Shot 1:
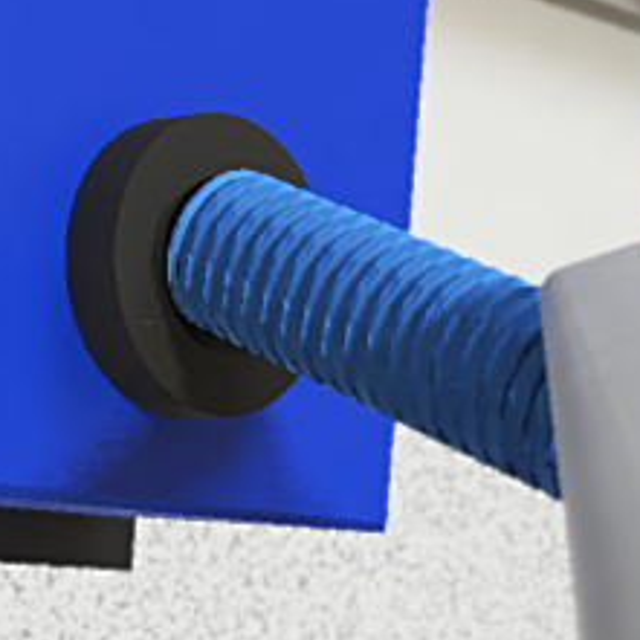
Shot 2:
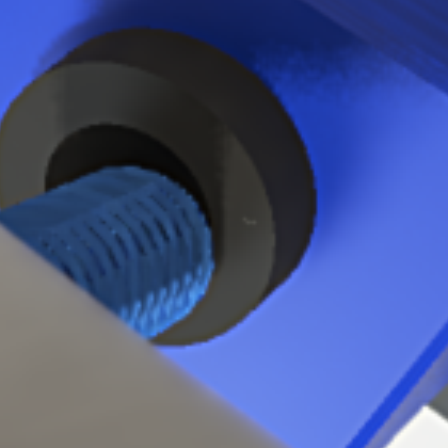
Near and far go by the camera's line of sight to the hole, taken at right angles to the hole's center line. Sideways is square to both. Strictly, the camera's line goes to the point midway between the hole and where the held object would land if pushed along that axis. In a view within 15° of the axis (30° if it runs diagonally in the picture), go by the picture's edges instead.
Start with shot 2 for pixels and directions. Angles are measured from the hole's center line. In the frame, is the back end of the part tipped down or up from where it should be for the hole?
up
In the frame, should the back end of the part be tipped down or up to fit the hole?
down
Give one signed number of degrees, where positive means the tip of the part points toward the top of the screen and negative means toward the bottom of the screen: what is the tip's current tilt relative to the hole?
-7
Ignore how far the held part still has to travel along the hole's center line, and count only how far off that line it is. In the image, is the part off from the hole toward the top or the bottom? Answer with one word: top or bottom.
bottom
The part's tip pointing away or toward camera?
away
